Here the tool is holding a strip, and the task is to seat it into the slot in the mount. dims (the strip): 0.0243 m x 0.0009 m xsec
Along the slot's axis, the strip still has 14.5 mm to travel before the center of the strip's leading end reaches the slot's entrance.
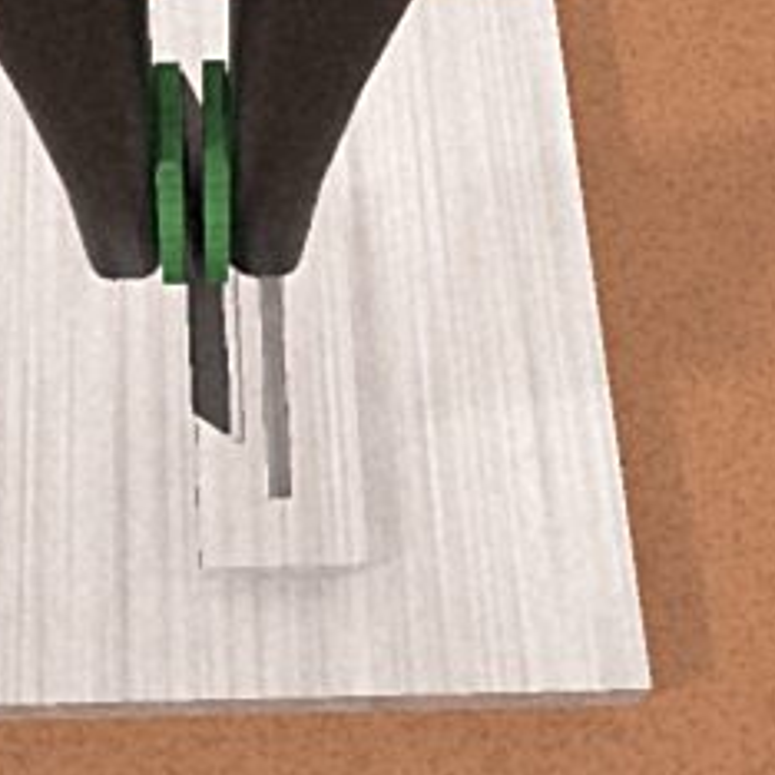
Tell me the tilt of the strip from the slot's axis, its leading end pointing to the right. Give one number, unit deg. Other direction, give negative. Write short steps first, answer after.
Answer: Leading end at [234, 301]
20 mm back along its center line: [203, 259]
If it were straight, that would be at [236, 189]
The difference has a component of 29.1 px to the left
At about 13.35 px/mm, that's 29.1 / 13.35 = 2.2 mm
Its rear end leans asin(2.2 / 20) = 6° that way, so its leading end points to the right
Answer: 6
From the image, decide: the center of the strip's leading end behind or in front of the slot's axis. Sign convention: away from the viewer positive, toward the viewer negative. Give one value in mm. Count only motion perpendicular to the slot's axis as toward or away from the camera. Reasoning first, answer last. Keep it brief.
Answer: Leading end at [234, 301], slot at [274, 365]
Gap along the axis ≈ 14.5 mm
Pushed straight in, it lands at [232, 367]
Its miss has a component of 3.8 px toward the viewer
Scale that way ≈ 9.87 px/mm
Offset = 3.8 / 9.87 = 0.4 mm
Answer: -0.4
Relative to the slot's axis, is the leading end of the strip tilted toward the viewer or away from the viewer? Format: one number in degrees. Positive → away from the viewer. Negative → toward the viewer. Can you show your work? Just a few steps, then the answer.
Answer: Leading end at [234, 301]
20 mm back along its center line: [203, 259]
If it were straight, that would be at [236, 189]
The difference has a component of 66.3 px toward the viewer
At about 11.83 px/mm, that's 66.3 / 11.83 = 5.6 mm
Its rear end leans asin(5.6 / 20) = 16° that way, so its leading end points away from the viewer
Answer: 16
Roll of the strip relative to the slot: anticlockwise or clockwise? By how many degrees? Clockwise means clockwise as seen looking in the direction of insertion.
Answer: 0 deg
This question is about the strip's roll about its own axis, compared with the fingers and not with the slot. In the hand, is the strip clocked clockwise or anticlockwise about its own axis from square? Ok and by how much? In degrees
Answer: 1 deg anticlockwise
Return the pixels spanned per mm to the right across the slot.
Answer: 10.7
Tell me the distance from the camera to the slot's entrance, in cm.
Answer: 16.0 cm
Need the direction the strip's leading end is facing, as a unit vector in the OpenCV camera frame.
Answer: [0.15, 0.18, 0.97]
